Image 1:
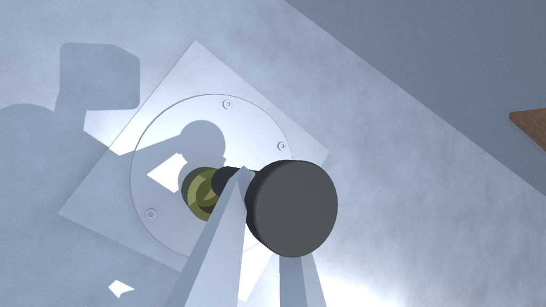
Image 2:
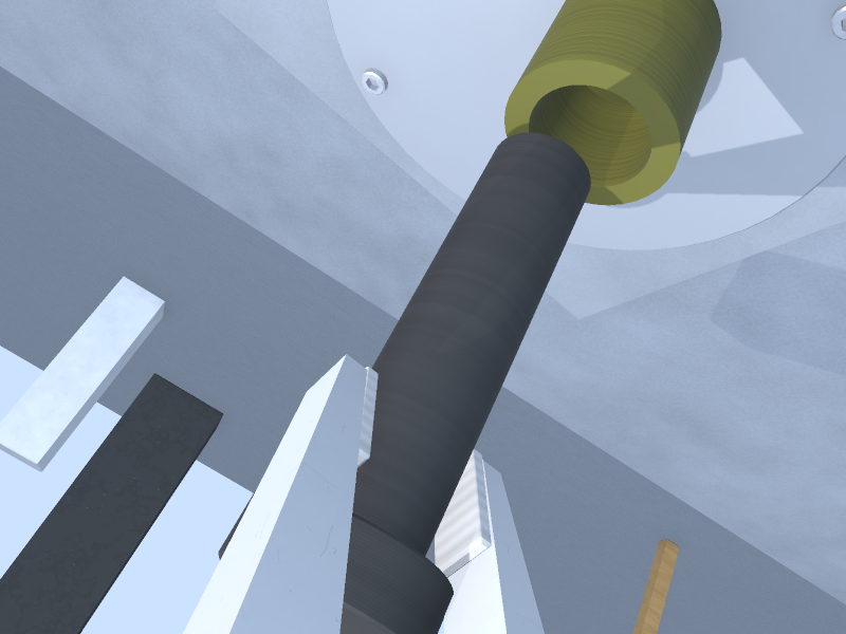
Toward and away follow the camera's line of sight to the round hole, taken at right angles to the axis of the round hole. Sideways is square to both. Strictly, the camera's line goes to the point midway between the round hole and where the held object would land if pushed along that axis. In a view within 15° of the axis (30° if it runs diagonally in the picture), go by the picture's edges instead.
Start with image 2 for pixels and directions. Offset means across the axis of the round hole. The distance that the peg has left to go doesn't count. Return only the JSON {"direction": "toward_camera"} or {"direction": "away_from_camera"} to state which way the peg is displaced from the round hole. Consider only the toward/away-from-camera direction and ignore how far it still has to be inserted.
{"direction": "away_from_camera"}

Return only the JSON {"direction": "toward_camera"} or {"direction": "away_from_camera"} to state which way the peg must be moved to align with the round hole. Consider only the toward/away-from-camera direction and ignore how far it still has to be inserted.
{"direction": "toward_camera"}

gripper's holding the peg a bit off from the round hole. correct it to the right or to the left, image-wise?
to the right

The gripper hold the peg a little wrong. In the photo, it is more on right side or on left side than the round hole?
Left side

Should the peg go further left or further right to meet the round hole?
right
